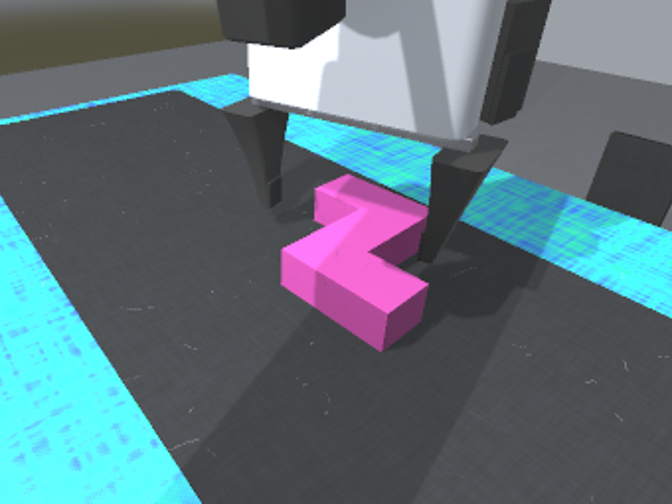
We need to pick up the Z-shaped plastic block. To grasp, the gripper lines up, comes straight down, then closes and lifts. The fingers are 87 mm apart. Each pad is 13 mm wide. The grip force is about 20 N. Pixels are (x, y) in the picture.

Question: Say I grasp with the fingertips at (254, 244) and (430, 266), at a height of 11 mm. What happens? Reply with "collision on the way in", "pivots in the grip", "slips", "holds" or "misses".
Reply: holds
